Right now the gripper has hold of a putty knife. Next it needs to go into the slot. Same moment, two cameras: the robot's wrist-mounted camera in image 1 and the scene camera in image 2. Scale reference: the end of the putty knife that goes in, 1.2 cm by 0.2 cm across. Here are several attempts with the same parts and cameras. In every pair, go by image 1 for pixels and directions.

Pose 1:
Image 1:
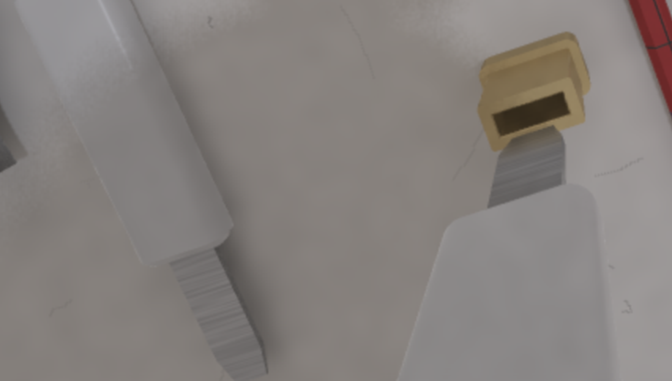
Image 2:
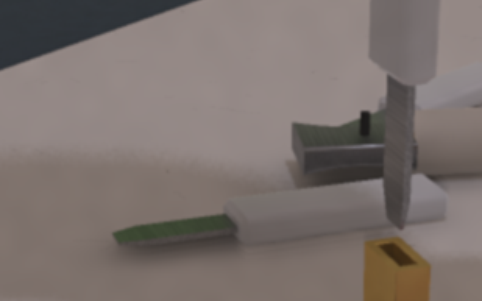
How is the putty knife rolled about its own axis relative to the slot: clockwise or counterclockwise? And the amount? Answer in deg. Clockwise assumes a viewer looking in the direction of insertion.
0 degrees
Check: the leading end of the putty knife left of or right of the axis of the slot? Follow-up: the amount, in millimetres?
right, 0.8 mm
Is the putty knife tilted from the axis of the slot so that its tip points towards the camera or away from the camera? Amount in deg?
away, 1 degree
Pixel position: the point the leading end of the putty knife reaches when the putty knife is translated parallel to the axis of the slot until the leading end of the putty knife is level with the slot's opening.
(534, 119)

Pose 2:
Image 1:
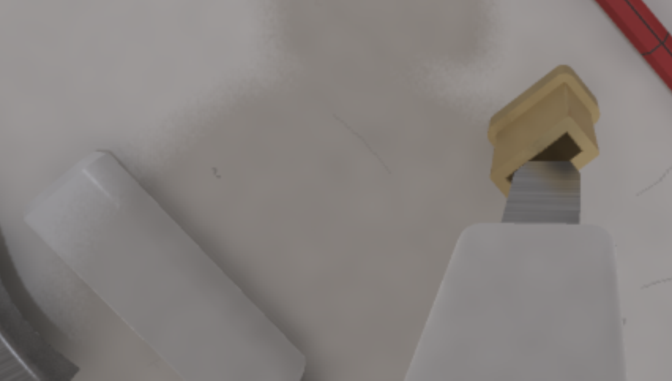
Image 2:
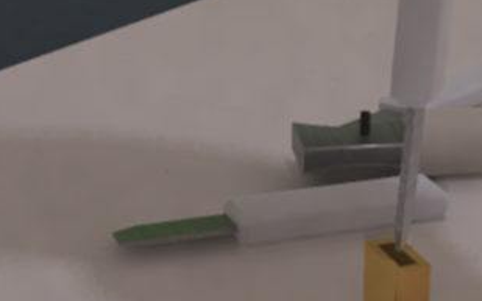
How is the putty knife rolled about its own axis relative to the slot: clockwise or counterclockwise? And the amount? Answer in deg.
clockwise, 38 degrees
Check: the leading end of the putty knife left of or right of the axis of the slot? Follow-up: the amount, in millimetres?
right, 1.0 mm
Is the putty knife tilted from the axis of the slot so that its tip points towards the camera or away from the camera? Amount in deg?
away, 3 degrees
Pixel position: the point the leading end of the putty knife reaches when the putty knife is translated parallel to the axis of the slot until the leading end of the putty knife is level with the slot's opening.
(549, 158)

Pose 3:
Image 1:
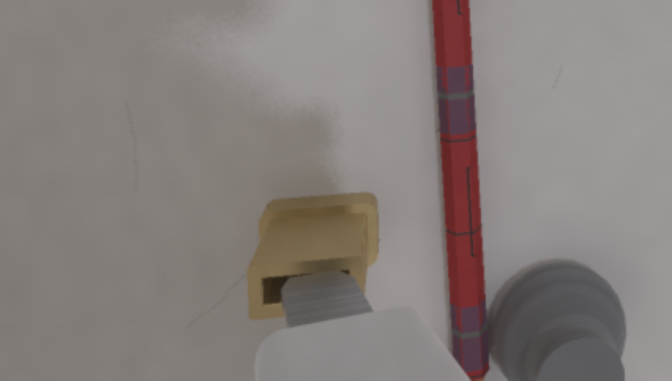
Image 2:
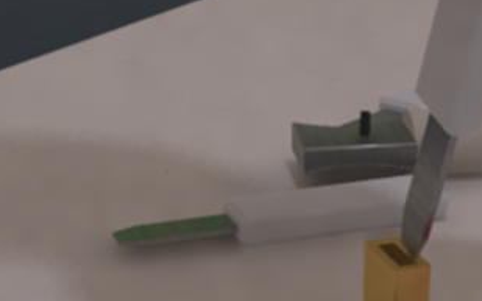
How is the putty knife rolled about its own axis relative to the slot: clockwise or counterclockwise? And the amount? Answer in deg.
0 degrees
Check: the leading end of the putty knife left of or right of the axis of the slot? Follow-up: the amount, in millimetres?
right, 0.7 mm
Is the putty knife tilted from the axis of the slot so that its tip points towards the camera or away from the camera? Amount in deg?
away, 10 degrees
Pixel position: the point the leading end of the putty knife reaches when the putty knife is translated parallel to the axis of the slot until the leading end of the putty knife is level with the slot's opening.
(314, 274)
